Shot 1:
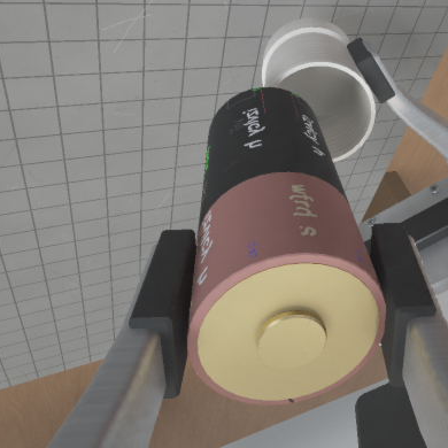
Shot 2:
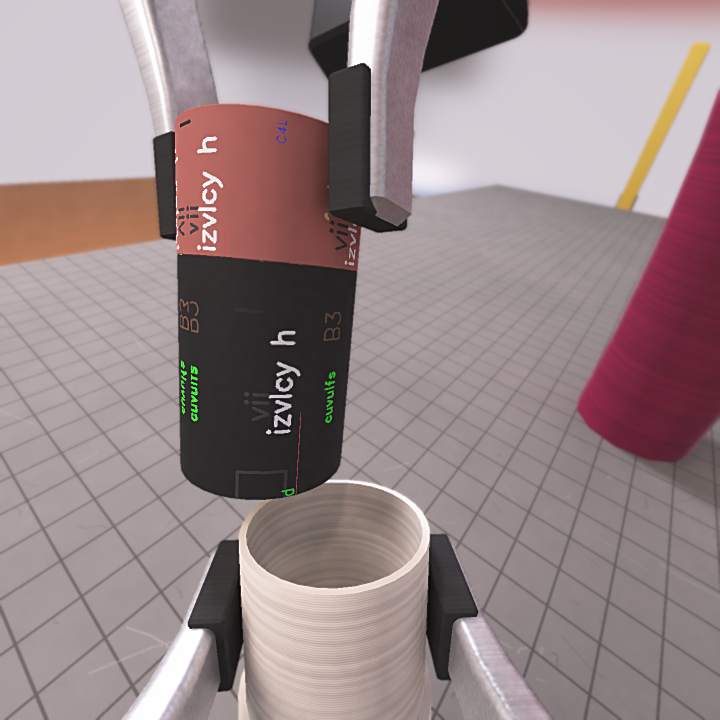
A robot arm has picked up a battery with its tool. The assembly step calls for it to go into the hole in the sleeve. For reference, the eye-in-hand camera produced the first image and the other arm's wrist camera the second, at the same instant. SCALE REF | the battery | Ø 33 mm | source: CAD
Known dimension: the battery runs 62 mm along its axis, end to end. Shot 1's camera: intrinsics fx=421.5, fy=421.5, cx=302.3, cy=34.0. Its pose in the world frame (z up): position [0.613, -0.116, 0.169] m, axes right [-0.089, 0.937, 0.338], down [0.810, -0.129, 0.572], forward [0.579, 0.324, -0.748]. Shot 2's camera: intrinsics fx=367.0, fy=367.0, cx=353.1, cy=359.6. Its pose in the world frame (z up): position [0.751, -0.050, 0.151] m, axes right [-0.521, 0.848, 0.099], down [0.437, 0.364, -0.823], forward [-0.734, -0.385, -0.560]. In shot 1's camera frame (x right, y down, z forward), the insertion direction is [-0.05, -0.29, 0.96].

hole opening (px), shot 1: (318, 115)
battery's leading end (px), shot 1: (264, 136)
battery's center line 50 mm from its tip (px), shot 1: (283, 278)
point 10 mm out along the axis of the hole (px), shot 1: (321, 130)
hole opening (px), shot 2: (335, 523)
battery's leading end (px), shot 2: (264, 456)
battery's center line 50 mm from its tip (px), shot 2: (274, 210)
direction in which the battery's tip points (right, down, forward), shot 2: [-0.09, 0.97, 0.21]
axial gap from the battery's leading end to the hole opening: 11 mm
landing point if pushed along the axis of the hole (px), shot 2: (266, 503)
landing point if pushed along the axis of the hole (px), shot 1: (265, 119)

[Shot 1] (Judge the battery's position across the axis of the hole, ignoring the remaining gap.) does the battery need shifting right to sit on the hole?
yes

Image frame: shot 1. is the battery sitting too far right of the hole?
no

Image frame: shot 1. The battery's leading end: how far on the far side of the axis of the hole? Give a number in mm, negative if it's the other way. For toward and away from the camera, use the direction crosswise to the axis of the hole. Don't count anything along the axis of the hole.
0

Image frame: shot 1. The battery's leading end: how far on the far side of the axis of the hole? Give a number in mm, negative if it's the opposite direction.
0

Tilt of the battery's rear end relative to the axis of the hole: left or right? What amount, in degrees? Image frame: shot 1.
right, 6.1 deg

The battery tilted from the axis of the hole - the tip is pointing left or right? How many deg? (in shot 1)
left, 6.1 deg

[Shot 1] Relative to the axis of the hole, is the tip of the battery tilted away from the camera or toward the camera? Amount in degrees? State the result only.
toward, 1.5 deg
